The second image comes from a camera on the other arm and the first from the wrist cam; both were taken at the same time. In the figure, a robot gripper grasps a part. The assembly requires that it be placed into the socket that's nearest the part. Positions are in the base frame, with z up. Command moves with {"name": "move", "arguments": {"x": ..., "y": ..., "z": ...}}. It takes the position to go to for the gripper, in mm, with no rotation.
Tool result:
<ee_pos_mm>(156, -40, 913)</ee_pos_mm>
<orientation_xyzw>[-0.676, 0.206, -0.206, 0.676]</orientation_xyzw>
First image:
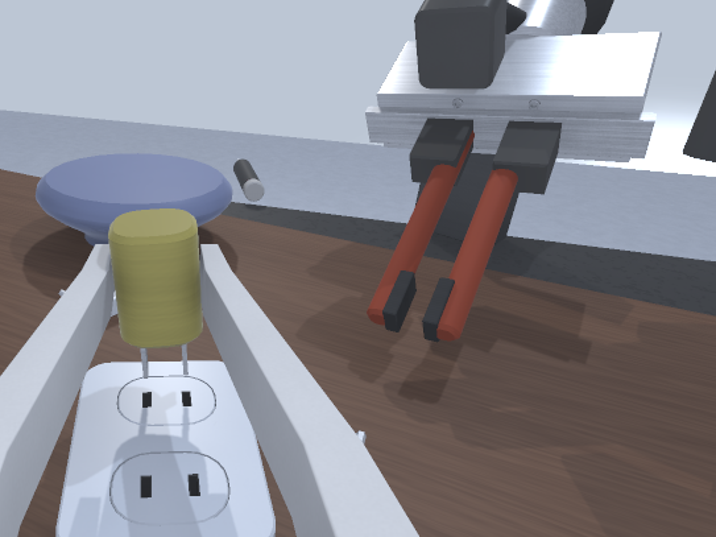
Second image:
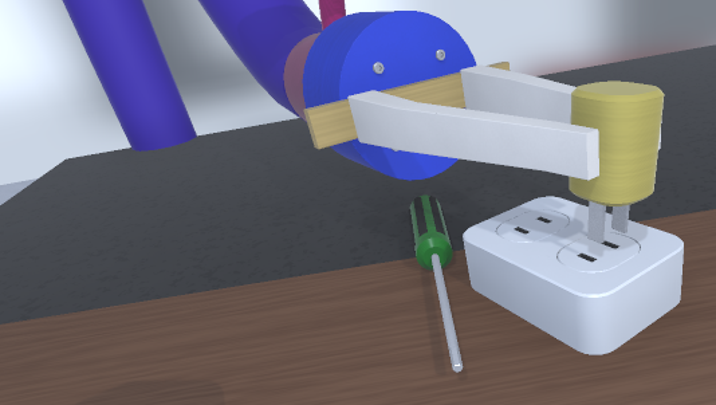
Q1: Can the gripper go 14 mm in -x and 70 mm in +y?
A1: {"name": "move", "arguments": {"x": 142, "y": 30, "z": 913}}
